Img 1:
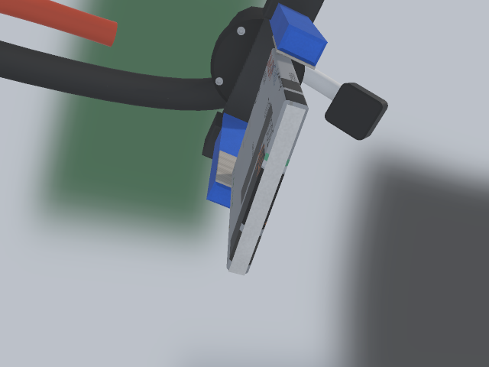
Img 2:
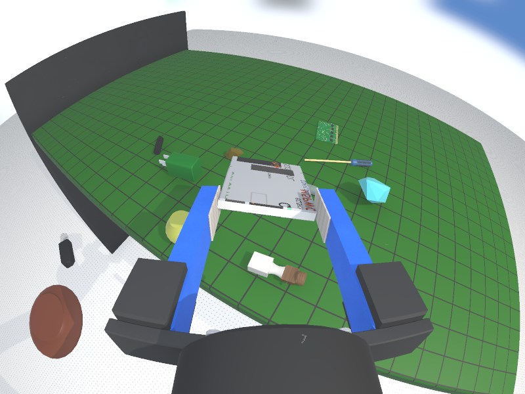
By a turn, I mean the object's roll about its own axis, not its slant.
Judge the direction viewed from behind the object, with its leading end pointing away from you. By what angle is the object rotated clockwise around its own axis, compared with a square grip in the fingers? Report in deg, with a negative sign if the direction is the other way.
7

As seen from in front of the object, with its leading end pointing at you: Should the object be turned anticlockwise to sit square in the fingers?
no

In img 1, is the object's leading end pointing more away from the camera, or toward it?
toward

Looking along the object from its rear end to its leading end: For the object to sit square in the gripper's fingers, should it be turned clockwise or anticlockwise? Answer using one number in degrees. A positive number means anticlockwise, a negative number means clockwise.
7

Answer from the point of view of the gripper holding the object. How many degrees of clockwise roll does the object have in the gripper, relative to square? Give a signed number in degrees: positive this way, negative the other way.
7
